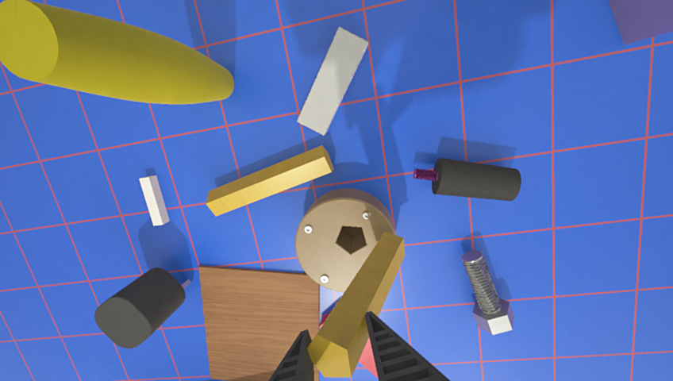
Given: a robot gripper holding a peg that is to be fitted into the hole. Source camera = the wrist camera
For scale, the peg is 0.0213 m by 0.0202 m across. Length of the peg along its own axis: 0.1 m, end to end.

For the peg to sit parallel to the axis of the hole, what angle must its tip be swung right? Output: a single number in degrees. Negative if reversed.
-18
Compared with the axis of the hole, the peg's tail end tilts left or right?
left
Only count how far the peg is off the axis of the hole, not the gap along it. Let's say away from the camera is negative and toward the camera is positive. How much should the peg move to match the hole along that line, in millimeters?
+2.0 mm
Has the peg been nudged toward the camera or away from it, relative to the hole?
Away from it
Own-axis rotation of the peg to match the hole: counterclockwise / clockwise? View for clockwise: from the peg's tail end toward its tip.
counterclockwise
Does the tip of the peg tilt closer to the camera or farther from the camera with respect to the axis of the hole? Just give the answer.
closer
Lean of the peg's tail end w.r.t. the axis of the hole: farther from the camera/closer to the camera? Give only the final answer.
farther
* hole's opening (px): (351, 239)
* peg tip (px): (391, 245)
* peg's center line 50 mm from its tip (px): (368, 286)
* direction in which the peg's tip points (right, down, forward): [0.41, -0.29, 0.86]
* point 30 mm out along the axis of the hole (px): (348, 258)
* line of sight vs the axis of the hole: 24°
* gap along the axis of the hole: 5.9 mm
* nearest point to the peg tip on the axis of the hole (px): (350, 242)
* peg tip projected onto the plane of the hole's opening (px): (390, 242)
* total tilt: 18°
